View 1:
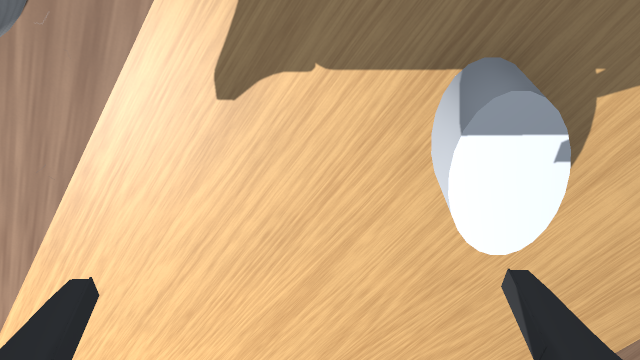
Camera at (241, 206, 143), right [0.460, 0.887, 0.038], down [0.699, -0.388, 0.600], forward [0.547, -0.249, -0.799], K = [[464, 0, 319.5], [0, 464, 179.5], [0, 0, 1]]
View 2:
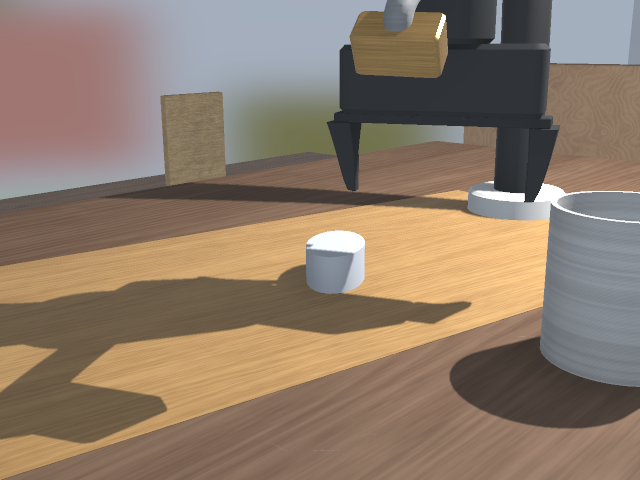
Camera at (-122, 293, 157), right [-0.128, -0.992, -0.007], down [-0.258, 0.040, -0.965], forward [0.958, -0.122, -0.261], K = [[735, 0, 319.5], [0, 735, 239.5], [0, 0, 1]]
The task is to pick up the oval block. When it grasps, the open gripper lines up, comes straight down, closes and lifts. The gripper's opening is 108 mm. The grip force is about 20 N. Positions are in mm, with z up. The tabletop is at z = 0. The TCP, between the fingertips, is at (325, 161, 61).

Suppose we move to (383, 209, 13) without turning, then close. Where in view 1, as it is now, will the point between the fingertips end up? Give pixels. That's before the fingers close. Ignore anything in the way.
(482, 229)

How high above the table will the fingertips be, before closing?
13 mm

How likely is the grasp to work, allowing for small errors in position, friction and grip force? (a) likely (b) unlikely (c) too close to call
c

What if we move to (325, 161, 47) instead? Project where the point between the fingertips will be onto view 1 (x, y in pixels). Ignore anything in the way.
(302, 242)

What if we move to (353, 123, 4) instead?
(254, 244)
